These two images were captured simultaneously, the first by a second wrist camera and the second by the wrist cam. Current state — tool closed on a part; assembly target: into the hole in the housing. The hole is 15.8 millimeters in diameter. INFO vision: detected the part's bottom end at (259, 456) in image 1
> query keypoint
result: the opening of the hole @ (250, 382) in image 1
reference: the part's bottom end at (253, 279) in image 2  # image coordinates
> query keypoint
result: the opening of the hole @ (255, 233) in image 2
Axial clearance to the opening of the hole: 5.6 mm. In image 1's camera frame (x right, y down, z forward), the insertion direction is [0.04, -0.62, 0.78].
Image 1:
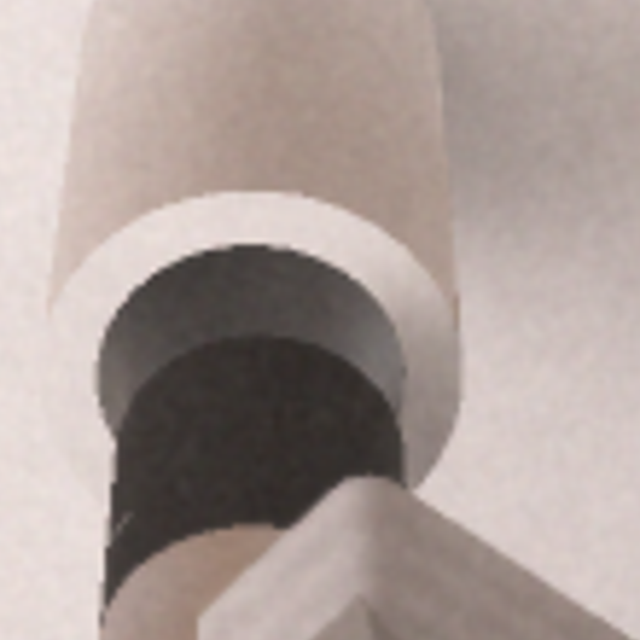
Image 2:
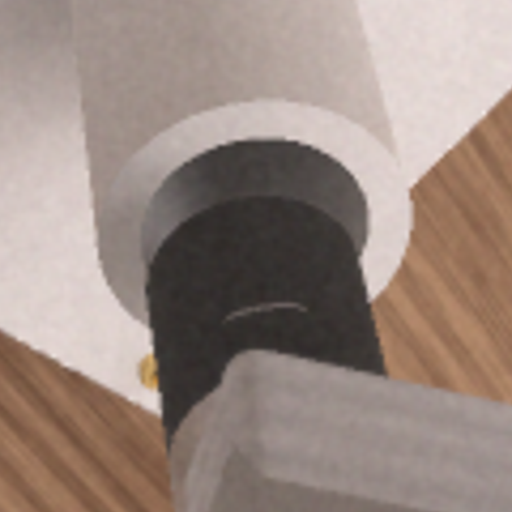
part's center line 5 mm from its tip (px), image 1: (258, 512)
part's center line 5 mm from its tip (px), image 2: (262, 329)
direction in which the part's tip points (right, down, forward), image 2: [-0.11, -0.72, 0.69]
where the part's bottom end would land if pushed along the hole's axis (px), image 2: (243, 227)
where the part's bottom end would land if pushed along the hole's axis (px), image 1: (260, 396)
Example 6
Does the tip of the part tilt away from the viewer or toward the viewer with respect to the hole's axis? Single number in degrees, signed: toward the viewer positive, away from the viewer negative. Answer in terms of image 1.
0.0
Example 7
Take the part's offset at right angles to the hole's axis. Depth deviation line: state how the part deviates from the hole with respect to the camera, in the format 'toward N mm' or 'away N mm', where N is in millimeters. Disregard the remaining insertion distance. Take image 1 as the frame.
away 0.9 mm
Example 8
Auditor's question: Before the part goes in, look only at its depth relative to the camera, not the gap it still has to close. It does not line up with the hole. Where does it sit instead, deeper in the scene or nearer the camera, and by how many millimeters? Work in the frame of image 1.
Deeper in the scene, 0.9 mm
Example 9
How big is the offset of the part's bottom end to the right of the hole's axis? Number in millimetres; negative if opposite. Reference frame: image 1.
0.5
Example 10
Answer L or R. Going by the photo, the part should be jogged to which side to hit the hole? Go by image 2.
R
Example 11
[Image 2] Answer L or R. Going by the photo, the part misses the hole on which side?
L
